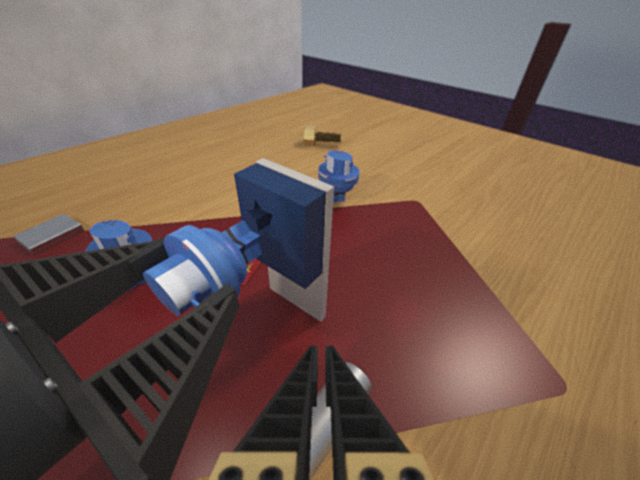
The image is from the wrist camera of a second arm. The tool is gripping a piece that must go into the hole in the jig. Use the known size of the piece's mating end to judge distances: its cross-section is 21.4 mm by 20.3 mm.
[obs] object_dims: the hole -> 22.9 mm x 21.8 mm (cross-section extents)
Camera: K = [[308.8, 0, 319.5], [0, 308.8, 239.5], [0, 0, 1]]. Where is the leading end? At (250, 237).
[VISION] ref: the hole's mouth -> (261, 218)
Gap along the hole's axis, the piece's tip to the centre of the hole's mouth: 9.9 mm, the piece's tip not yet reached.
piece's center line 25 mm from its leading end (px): (213, 260)
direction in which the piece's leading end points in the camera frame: [0.62, -0.49, 0.61]
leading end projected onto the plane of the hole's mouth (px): (263, 229)

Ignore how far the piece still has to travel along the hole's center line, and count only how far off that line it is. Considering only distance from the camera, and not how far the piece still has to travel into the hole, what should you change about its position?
Move it closer to the camera

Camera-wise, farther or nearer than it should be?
Farther

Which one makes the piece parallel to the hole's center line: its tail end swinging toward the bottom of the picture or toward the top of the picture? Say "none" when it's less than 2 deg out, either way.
none

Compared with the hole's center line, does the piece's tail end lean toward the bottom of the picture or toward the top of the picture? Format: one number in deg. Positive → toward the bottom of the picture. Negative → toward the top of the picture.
-1

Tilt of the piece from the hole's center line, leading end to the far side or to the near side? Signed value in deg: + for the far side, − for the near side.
-1
